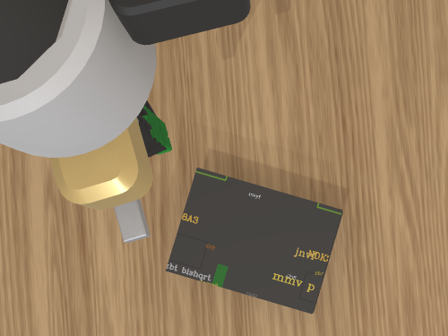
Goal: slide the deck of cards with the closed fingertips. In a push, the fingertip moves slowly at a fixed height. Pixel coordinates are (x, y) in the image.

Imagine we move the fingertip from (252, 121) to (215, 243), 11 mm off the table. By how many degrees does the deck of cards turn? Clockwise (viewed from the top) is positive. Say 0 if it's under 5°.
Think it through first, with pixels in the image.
In the image, it goes mostly down.
The center of mass is at (256, 241).
The push's line passes left of the center of mass.
Pushing down, left of the center of mass, turns it counterclockwise.
Answer: -40
